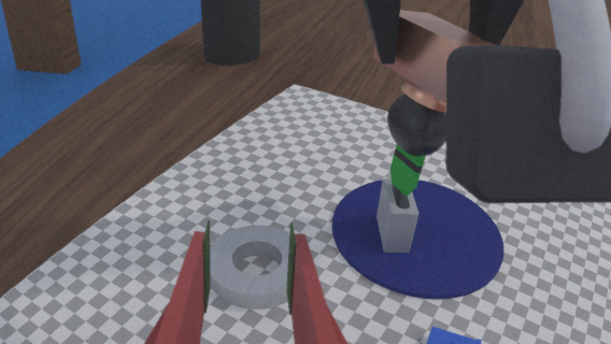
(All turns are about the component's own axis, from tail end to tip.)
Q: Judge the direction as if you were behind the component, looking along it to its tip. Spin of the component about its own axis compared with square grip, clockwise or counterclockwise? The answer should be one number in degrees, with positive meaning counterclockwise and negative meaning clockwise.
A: 26
